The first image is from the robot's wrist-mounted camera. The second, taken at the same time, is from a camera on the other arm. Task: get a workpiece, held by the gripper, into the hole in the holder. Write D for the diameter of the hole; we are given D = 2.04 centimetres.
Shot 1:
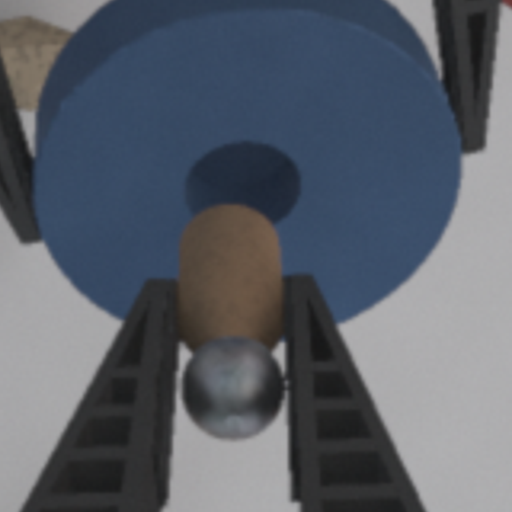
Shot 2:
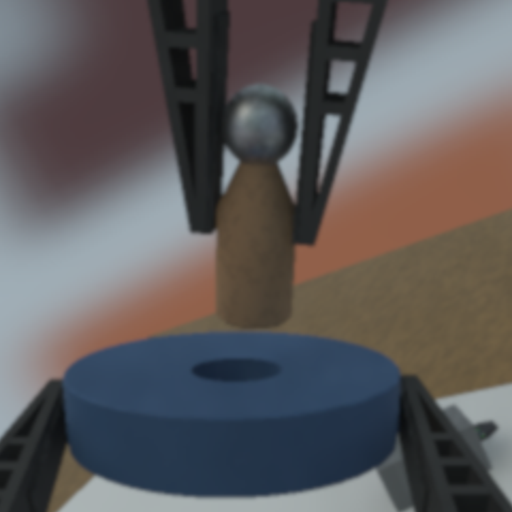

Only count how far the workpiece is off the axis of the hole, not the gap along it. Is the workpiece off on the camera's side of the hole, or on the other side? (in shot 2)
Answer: the other side

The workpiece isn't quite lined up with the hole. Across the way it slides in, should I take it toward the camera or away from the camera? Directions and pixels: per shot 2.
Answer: toward

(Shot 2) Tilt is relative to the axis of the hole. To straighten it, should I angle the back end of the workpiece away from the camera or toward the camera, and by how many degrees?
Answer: Away from the camera, 12 degrees

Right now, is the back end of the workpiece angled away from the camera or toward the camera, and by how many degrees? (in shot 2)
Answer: Toward the camera, 12 degrees

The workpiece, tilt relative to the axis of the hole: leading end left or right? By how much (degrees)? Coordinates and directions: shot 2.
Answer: Left, 2°

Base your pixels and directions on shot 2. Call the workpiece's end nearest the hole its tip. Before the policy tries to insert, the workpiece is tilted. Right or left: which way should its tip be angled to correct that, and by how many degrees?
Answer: Right, 2 degrees

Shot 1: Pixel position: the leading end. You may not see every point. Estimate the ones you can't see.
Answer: [229, 247]

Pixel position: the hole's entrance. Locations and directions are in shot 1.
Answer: [242, 189]

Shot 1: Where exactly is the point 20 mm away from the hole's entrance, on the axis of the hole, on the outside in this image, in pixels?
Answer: [255, 268]

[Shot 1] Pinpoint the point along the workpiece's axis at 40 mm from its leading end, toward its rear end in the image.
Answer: [233, 393]

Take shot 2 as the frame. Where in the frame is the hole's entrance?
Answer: [236, 369]

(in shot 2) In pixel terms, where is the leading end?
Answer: [253, 314]

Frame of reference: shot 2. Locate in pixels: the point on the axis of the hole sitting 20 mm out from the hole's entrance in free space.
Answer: [235, 278]

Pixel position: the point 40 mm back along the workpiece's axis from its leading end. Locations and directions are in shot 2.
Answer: [260, 119]

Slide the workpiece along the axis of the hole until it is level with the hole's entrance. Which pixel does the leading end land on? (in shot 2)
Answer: [254, 367]

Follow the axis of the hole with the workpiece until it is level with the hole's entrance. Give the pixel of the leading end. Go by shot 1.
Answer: [223, 201]
